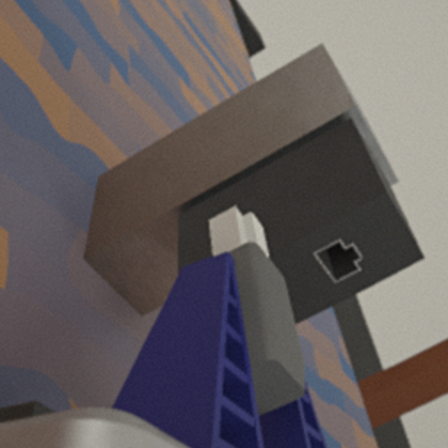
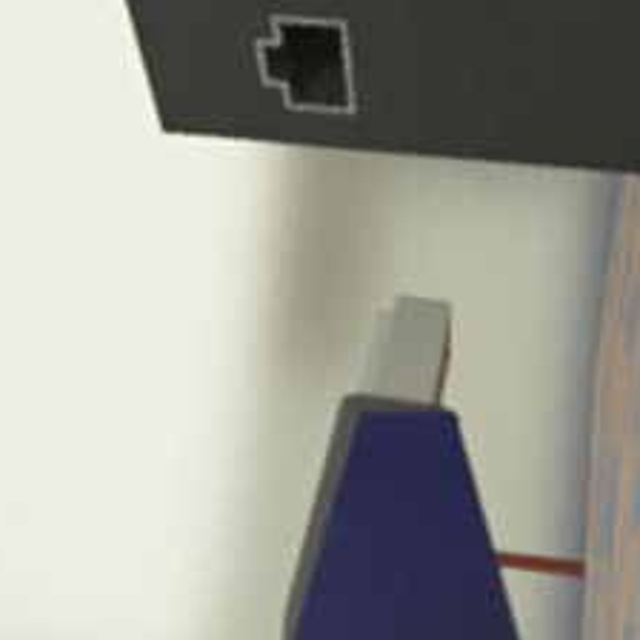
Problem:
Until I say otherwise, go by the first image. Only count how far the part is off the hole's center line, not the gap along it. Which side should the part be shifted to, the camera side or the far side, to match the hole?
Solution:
The far side, 25.5 mm.

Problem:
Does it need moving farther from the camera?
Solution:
Yes.

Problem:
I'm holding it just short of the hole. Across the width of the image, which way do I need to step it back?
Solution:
To the right.

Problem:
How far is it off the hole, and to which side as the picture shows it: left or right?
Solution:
22.3 mm to the left
